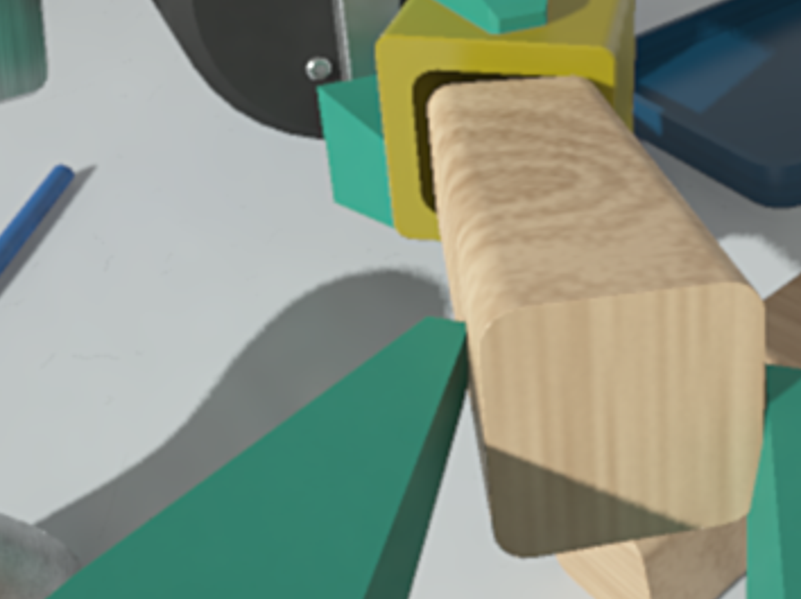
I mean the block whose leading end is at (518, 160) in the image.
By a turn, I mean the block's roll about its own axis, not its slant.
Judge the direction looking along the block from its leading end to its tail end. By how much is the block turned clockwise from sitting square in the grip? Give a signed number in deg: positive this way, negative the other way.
9.1
